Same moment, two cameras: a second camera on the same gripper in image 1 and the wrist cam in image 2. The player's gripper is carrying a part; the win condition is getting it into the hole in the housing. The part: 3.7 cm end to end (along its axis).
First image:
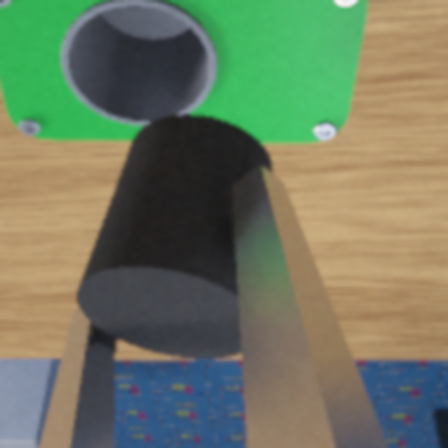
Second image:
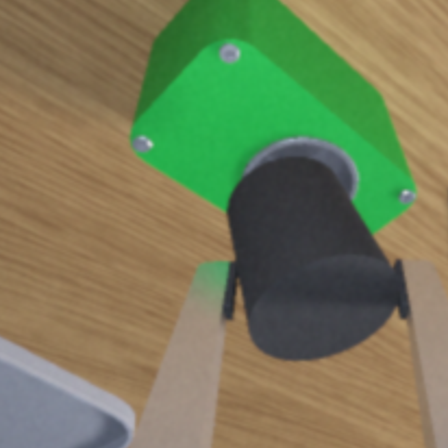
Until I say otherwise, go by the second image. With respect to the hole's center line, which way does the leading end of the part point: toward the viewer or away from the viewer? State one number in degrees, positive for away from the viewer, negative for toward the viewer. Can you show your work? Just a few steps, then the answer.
If it were straight, the part would be seen about 41° from end-on
It's seen about 43° from end-on
Its rear end leans 43 - 41 = 2° away from the viewer, so its leading end points toward the viewer
Final answer: -2

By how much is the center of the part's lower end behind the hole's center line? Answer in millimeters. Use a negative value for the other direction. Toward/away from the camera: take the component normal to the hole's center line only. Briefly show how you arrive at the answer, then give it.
The second image: leading end at [284, 204], hole at [300, 187]
The first image: leading end at [200, 163], hole at [138, 67]
Let g be the gap along the axis, d the offset away from the second image's camera, and s the offset to the right in the second image
s ≈ -5.0 mm
In the second image it looks 3.9 mm out along the axis: 0.64 g + 0.77 d + 0.02 s = 3.9
In the first image it looks 18.6 mm out along the axis: 0.6 g - 0.4 d + 0.69 s = 18.6
Solving: g = 25.9 mm, d = -16.3 mm
Final answer: -16.3

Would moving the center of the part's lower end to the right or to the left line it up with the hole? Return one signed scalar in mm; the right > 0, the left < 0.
5.0

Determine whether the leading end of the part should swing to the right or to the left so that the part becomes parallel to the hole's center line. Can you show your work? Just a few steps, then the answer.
Leading end at [284, 204]
30 mm back along its center line: [317, 287]
If it were straight, that would be at [293, 289]
The difference has a component of 24.1 px to the right
At about 4.34 px/mm, that's 24.1 / 4.34 = 5.6 mm
Its rear end leans asin(5.6 / 30) = 11° that way, so its leading end points to the left
Final answer: right

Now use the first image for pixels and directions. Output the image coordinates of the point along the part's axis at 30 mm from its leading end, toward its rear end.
[175, 282]

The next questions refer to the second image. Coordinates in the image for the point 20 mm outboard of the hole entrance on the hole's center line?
[305, 230]

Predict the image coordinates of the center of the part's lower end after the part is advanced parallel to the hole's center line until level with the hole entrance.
[279, 148]

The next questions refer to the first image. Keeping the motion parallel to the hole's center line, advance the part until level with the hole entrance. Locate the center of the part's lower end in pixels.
[203, 90]
